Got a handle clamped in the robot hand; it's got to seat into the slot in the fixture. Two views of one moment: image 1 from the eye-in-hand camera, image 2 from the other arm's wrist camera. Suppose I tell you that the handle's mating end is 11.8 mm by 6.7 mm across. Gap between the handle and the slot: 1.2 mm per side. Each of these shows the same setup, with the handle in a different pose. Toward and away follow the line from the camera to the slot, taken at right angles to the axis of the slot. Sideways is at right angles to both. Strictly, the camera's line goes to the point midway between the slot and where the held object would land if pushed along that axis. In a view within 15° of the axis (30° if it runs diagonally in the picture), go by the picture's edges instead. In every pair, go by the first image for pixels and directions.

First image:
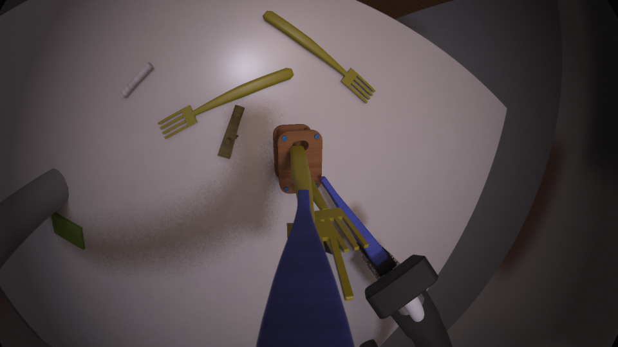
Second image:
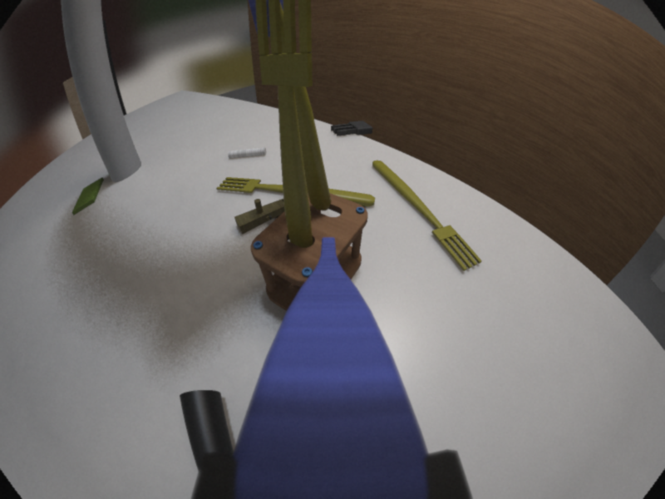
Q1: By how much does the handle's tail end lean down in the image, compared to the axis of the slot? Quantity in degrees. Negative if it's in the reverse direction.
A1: 3.5
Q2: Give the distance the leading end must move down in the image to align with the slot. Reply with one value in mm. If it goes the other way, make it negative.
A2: -1
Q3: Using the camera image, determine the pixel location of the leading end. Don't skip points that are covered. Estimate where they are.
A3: (296, 148)
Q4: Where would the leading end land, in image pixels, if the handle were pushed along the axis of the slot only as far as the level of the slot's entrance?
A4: (296, 147)
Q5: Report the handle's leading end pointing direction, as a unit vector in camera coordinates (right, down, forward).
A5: [-0.09, -0.43, 0.90]

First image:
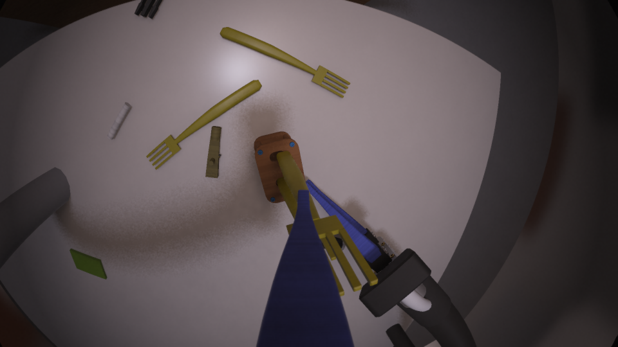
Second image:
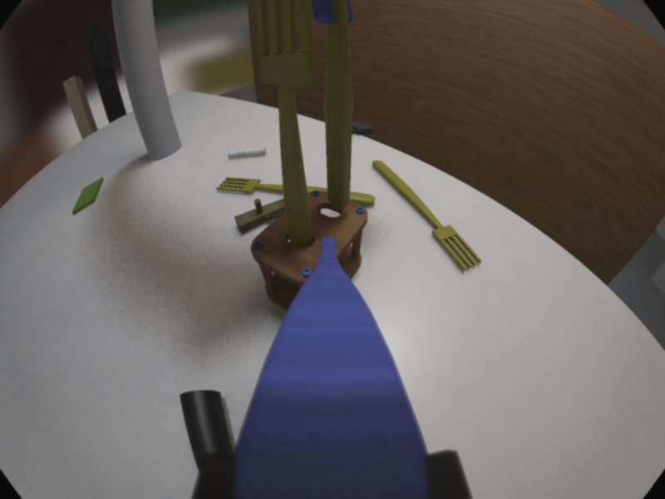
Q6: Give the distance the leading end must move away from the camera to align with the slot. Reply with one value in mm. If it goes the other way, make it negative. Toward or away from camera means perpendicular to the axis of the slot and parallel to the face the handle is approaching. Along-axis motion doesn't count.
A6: 1
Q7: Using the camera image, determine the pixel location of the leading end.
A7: (282, 154)
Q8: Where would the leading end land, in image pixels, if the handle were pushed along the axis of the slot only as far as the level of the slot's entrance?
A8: (282, 153)
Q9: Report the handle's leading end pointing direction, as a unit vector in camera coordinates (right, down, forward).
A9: [-0.23, -0.37, 0.90]

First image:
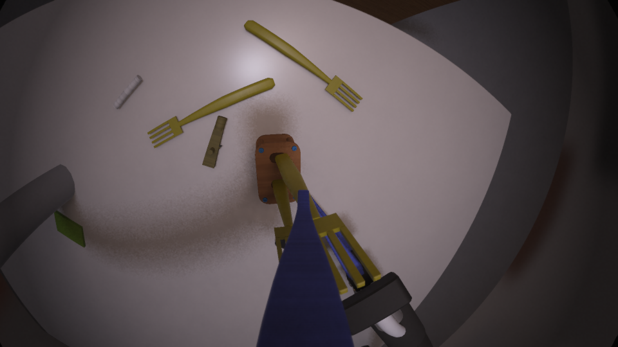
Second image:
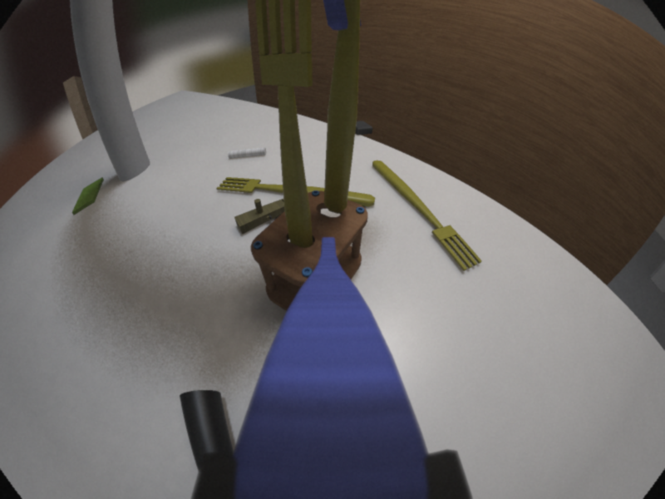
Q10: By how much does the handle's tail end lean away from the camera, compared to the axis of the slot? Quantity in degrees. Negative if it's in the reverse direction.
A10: -0.3
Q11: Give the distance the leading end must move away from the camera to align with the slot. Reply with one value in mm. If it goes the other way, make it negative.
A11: 0
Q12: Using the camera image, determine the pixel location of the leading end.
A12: (281, 156)
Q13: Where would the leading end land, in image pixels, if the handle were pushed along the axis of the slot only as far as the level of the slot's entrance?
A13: (281, 156)
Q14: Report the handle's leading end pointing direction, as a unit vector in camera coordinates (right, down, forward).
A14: [-0.25, -0.35, 0.90]

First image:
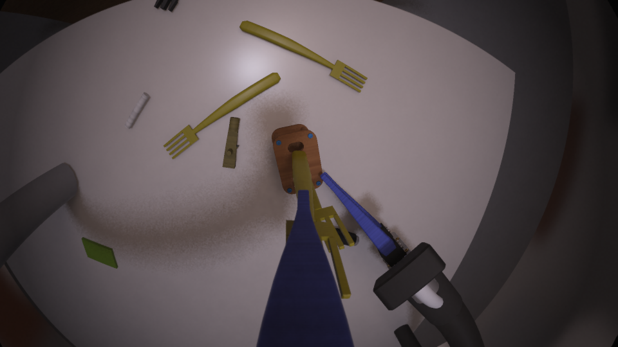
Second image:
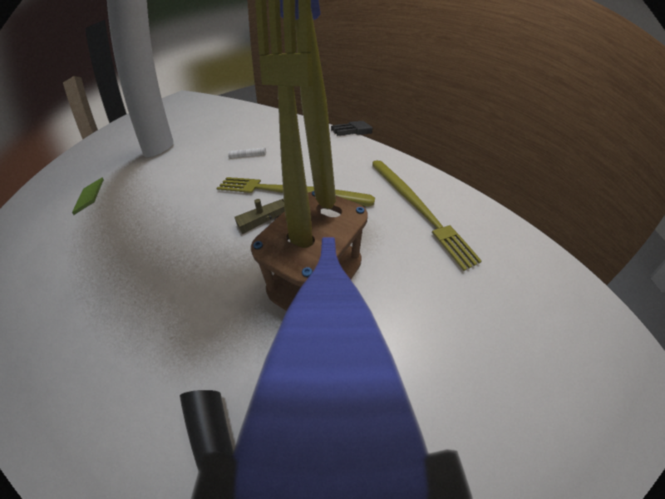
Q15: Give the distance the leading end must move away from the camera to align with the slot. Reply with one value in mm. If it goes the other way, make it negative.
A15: -4
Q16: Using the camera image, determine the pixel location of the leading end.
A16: (298, 153)
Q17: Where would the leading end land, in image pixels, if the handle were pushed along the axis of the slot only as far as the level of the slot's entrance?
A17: (297, 151)
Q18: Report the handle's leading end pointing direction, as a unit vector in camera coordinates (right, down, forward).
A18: [-0.07, -0.38, 0.92]

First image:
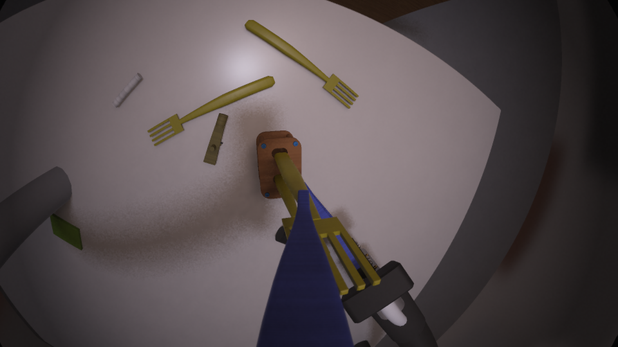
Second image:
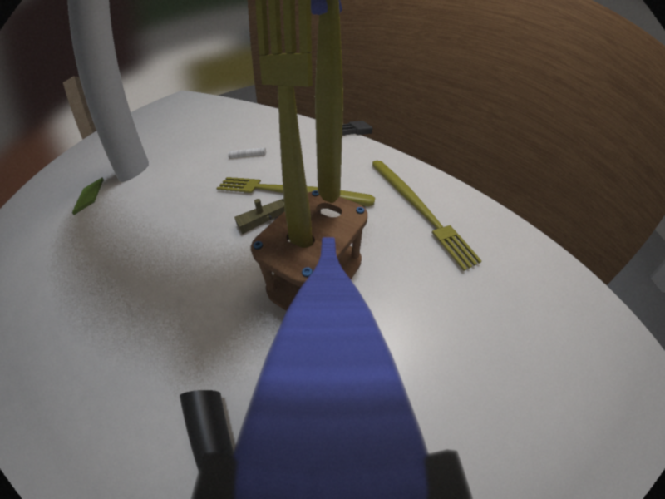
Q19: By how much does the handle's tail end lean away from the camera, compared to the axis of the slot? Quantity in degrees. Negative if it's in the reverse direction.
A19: 0.0
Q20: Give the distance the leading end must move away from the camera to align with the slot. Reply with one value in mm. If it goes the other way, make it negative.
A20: 0
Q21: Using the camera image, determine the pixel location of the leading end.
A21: (280, 155)
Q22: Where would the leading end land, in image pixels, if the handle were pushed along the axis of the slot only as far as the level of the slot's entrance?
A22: (279, 153)
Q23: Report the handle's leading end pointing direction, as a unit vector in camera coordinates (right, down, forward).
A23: [-0.25, -0.36, 0.90]
